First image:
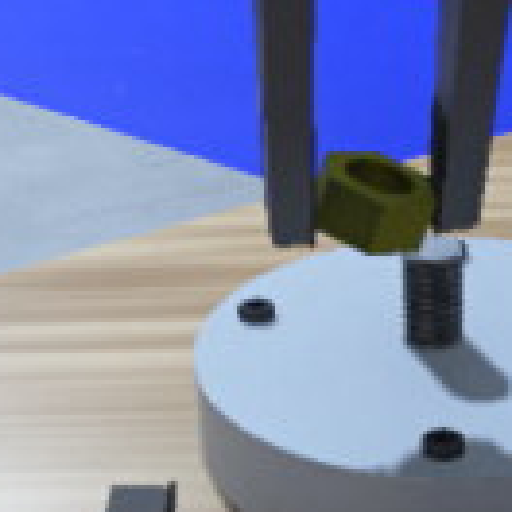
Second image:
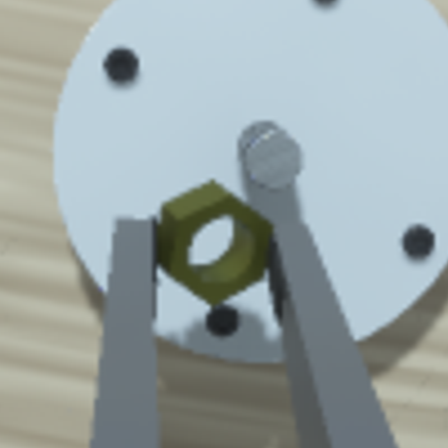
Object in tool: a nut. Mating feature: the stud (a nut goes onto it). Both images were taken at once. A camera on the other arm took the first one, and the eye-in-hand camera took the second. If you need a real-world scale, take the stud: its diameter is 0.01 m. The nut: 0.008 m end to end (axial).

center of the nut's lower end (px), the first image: x=363, y=227
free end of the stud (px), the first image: x=431, y=247
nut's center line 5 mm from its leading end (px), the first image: x=373, y=197
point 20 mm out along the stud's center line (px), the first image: x=429, y=125
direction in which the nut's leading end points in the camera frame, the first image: [-0.26, 0.88, 0.40]
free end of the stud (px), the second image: x=274, y=161
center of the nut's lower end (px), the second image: x=202, y=233
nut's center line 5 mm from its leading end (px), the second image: x=213, y=243
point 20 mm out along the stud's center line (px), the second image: x=292, y=184
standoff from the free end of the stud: 9 mm
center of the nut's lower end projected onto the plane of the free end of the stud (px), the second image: x=198, y=220
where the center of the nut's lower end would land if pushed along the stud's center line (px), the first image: x=364, y=283
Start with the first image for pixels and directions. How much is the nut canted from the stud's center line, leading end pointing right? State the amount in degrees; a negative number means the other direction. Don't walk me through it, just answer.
-18
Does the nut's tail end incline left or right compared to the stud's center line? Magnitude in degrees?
right, 18°
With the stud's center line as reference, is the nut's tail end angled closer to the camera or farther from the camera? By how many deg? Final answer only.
closer, 2°
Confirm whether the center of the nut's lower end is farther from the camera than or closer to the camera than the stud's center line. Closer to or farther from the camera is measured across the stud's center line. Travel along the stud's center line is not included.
closer
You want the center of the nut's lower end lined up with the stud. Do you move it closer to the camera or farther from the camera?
farther
